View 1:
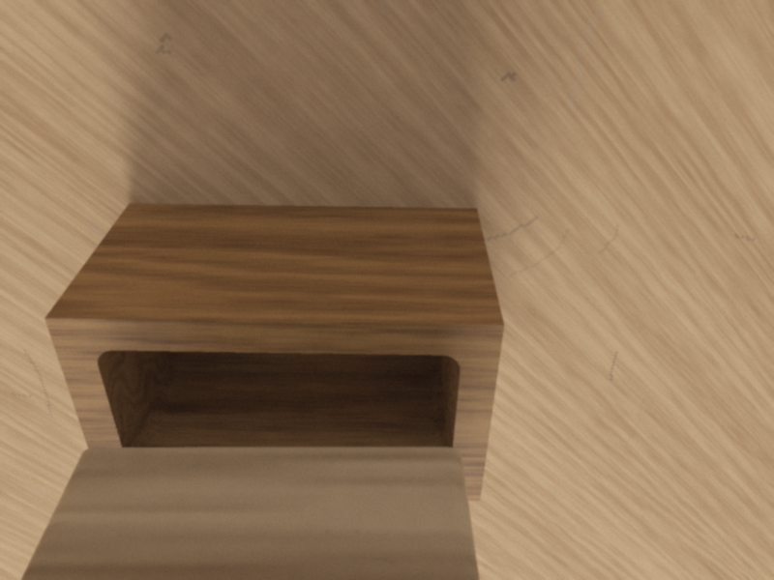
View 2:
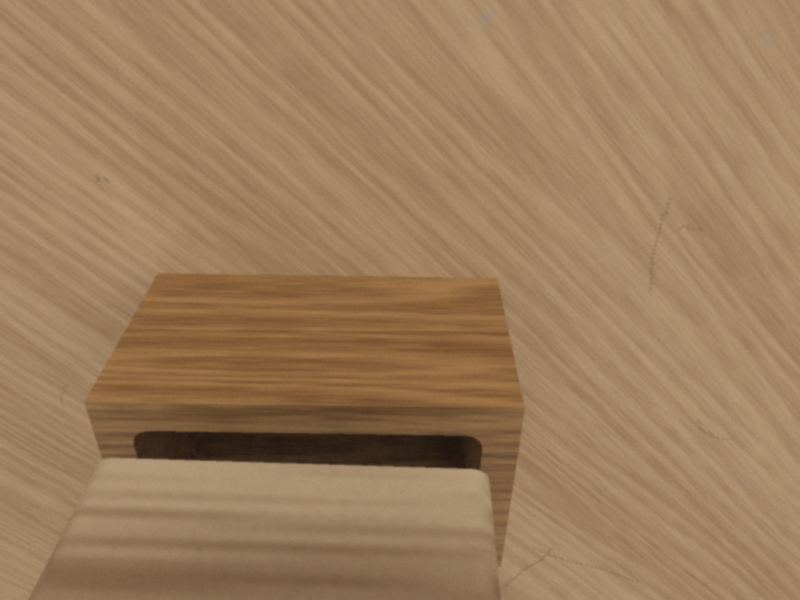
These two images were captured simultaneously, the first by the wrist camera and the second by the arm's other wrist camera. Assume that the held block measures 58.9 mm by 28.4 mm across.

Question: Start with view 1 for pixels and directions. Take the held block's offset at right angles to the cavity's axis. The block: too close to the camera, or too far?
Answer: Too far
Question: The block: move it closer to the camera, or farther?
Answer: Closer
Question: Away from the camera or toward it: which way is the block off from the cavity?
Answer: away
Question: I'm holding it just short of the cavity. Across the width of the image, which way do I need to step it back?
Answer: To the left.
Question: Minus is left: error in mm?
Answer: 1.7 mm
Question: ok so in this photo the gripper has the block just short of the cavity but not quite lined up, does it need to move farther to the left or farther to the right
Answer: farther to the left
